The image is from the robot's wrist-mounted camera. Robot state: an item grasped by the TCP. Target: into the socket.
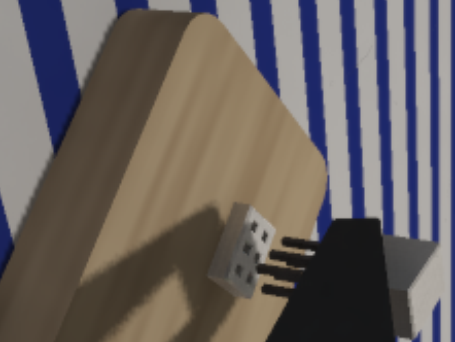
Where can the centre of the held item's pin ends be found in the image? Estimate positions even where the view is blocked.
(273, 264)
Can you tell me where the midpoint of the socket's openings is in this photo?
(252, 253)
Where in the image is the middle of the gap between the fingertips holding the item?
(362, 262)
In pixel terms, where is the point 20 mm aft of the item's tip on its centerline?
(401, 286)
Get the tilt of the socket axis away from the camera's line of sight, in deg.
57.7 deg
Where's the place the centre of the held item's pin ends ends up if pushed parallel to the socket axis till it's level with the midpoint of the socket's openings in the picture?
(239, 258)
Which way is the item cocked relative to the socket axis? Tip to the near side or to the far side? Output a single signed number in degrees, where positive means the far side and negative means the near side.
-0.1
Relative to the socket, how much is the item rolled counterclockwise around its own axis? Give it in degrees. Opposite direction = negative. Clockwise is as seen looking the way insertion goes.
-33.0
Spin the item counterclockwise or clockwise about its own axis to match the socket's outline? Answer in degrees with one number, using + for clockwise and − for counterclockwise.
-33.0
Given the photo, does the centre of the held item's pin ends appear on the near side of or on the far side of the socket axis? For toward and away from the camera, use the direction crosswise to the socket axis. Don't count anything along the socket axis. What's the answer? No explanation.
Near side
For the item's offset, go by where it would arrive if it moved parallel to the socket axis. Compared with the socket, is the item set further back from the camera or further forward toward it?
Further forward
